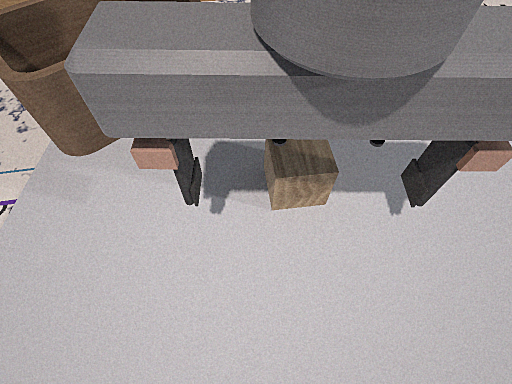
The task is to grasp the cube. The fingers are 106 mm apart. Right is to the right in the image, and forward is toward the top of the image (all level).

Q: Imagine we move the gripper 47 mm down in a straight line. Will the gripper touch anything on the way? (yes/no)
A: yes
